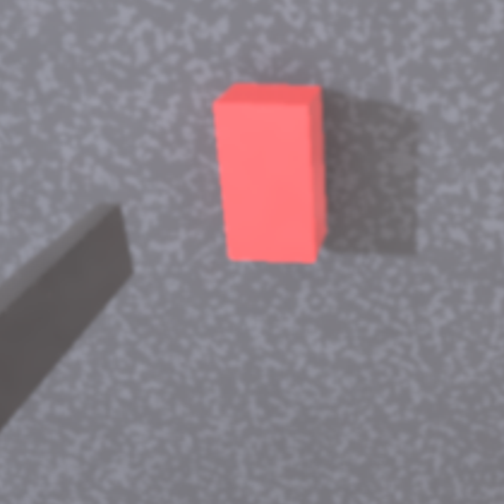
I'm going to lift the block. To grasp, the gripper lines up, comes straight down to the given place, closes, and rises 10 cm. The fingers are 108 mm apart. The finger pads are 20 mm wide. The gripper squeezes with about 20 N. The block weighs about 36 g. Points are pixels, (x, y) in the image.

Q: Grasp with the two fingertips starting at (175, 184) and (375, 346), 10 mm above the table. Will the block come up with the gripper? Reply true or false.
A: false
